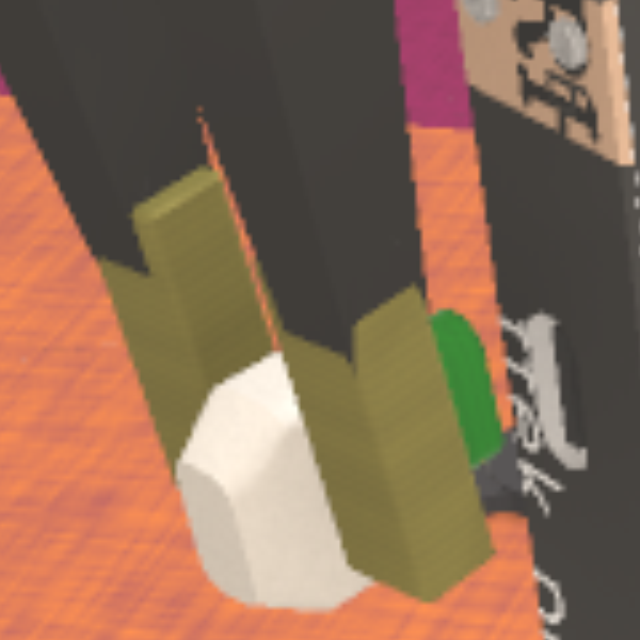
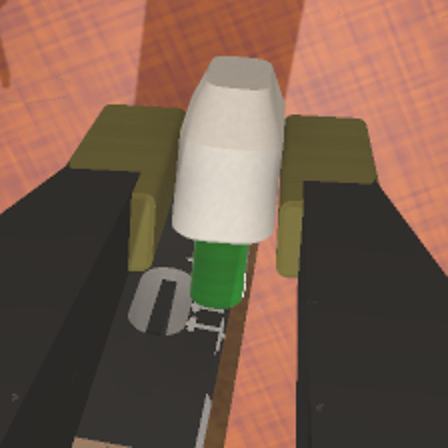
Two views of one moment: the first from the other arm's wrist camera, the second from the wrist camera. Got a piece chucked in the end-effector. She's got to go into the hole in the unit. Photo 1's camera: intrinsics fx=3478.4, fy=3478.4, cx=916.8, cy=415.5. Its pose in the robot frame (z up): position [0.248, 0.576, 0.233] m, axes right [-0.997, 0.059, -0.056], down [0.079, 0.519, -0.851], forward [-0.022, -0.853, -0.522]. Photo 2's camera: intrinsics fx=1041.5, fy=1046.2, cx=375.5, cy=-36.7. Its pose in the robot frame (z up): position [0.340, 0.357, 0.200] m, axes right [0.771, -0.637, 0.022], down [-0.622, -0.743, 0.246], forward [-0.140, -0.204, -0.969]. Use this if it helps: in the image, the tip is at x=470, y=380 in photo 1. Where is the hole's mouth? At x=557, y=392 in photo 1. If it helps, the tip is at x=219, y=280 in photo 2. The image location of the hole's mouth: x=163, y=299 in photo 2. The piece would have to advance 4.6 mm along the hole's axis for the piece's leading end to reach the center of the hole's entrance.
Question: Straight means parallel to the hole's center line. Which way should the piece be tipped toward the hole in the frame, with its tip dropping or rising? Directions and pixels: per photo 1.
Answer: dropping
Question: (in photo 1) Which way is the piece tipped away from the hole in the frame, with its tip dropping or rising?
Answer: rising
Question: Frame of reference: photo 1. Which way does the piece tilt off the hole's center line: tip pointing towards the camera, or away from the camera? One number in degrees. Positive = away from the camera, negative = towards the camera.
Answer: 3
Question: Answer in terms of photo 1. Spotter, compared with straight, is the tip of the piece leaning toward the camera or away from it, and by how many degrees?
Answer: Away from the camera, 3°
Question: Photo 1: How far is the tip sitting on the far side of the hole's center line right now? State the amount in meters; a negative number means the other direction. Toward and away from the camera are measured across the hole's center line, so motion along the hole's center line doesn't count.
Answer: 0.0051
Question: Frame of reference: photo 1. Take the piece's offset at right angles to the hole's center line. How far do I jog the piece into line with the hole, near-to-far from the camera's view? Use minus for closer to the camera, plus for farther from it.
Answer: -5.1 mm
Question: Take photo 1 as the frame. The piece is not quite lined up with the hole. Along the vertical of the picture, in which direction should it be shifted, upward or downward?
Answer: Downward
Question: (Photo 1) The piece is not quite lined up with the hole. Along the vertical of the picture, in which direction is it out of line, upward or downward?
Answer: Upward
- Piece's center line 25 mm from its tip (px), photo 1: x=245, y=516
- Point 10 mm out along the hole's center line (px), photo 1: x=463, y=436
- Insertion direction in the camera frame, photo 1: [0.76, -0.38, 0.53]
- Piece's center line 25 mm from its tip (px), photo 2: x=237, y=96
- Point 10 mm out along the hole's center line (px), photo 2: x=177, y=231
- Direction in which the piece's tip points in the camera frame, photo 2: [-0.12, 0.97, 0.19]
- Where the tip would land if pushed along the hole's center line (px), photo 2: x=212, y=311
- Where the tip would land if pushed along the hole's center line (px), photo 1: x=514, y=361
